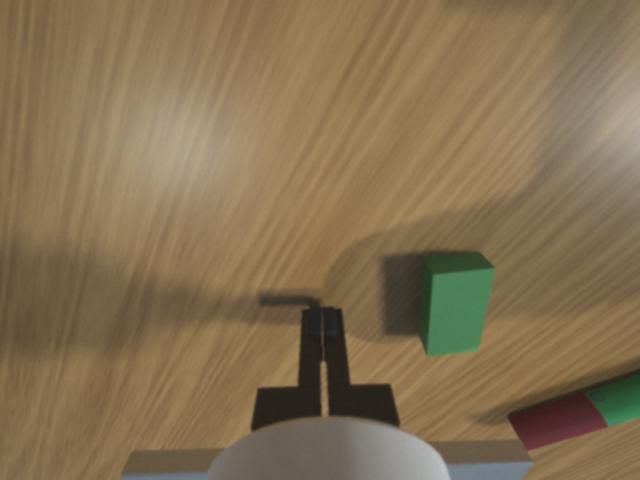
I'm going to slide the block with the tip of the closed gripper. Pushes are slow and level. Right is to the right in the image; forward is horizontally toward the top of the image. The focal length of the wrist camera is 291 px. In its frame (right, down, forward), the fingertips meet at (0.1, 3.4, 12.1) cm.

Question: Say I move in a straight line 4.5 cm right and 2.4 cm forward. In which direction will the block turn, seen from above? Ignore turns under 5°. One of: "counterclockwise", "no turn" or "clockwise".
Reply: clockwise

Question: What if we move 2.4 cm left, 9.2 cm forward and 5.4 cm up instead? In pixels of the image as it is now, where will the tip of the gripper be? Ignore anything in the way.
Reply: (97, 31)
